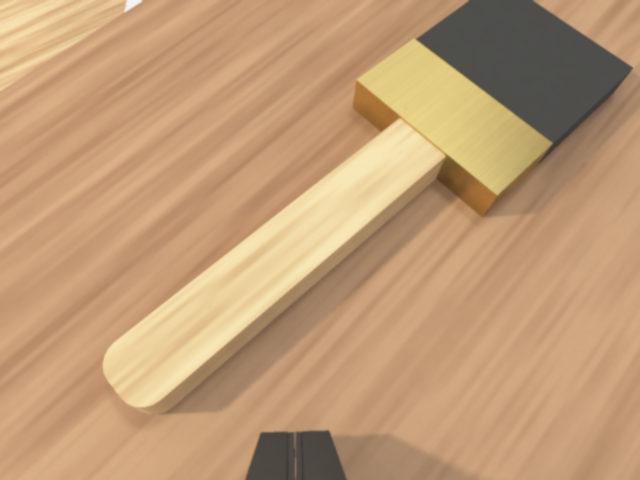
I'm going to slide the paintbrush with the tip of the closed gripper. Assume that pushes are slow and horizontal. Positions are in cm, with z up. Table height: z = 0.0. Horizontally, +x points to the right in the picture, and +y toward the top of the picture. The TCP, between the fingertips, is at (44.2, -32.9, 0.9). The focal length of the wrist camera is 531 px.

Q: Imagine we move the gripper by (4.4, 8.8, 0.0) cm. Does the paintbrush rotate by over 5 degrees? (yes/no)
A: no

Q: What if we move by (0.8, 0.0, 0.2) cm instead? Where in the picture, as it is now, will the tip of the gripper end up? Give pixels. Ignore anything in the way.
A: (331, 459)
